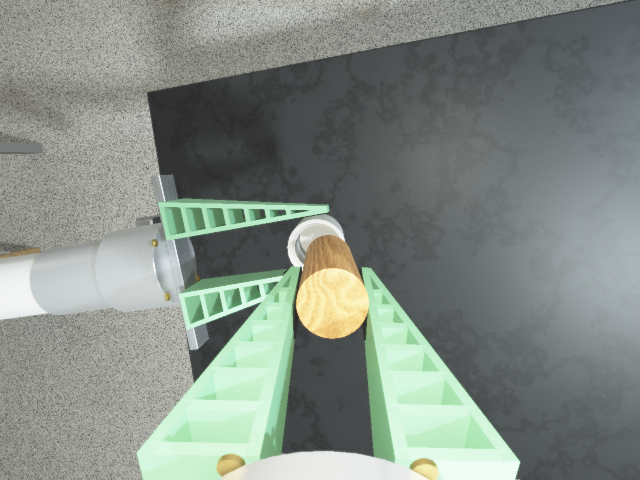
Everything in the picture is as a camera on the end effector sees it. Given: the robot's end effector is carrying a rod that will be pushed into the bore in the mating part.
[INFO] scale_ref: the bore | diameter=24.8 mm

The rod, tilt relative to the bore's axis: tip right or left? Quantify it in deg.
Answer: Left, 2 deg
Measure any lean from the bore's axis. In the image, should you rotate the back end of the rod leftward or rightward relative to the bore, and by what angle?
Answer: Leftward, 2°
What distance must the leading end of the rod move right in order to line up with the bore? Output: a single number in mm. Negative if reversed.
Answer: -7
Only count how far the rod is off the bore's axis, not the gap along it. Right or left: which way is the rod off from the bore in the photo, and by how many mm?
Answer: Right, 7 mm
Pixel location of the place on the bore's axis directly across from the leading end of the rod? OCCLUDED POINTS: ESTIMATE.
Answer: (315, 252)
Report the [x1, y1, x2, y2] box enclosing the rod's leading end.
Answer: [305, 234, 351, 279]
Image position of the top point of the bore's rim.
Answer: (316, 226)
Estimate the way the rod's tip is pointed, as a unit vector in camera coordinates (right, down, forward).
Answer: [-0.02, -0.13, 0.99]
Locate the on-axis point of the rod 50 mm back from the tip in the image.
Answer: (330, 280)
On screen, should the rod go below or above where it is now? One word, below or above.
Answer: above
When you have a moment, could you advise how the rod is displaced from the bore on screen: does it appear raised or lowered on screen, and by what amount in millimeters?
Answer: Lowered, 3 mm
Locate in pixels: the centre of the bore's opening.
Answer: (316, 248)
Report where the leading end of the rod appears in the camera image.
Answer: (328, 257)
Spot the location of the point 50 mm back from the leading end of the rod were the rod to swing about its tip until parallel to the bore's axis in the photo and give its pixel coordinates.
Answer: (327, 281)
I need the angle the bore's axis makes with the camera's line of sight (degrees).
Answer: 10 deg
